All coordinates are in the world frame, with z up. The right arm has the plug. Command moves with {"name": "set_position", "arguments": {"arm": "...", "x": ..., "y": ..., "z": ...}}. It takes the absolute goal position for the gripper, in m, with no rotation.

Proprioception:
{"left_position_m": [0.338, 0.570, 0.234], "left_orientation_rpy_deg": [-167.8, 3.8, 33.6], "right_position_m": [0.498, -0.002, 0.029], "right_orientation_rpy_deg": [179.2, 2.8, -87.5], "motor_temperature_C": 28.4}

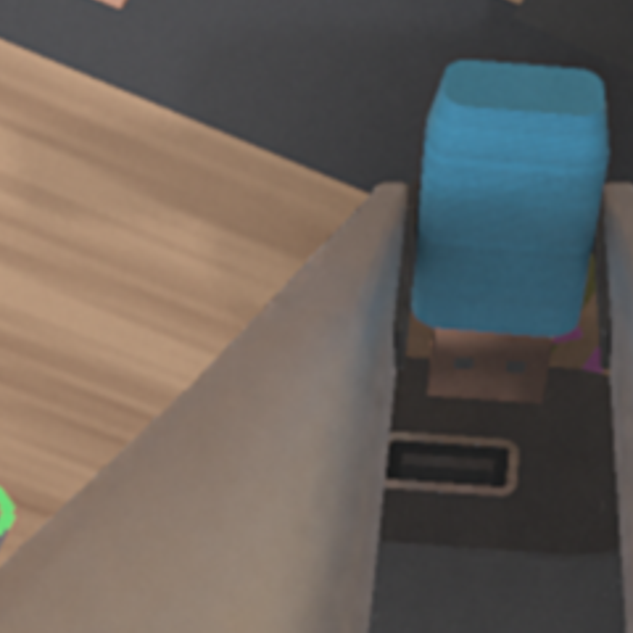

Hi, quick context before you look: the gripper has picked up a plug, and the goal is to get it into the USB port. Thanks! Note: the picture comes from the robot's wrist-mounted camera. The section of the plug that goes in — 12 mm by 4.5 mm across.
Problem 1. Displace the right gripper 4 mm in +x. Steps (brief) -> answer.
Now at [0.498, -0.002, 0.029]
Move by [0.004, 0.000, 0.000]
x: 0.498 + 0.004 = 0.502
y: -0.002 + 0.000 = -0.002
z: 0.029 + 0.000 = 0.029
=> {"name": "set_position", "arguments": {"arm": "right", "x": 0.502, "y": -0.002, "z": 0.029}}
